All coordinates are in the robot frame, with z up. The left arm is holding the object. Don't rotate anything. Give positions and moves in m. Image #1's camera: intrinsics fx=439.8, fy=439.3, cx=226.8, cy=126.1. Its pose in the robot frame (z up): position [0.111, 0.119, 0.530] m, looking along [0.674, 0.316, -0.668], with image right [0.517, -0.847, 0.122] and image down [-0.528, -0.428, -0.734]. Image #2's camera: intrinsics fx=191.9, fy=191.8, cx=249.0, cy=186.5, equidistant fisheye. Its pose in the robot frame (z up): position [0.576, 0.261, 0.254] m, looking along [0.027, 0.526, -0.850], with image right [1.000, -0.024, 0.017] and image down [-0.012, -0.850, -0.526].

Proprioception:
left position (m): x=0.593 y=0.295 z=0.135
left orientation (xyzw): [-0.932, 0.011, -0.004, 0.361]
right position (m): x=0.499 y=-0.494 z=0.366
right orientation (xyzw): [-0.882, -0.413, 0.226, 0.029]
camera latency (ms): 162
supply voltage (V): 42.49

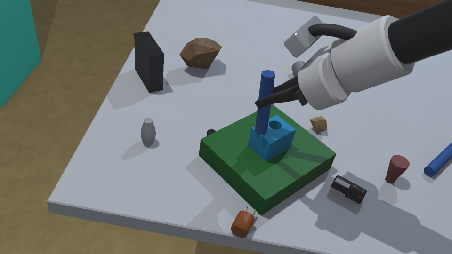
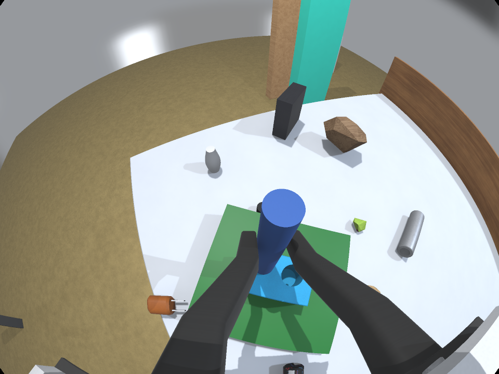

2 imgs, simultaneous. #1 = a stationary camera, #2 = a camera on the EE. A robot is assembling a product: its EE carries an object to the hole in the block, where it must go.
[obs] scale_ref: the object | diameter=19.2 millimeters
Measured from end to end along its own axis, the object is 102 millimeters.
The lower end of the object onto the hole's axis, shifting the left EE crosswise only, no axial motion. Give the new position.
x=0.619 y=0.283 z=0.135

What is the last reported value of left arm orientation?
[-0.932, 0.011, -0.004, 0.361]
